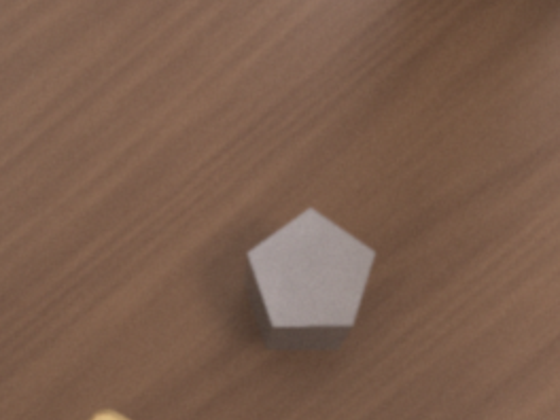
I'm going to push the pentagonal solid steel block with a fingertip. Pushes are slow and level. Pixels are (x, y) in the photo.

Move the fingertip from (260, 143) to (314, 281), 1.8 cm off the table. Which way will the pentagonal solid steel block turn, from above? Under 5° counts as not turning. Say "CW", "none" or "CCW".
CW
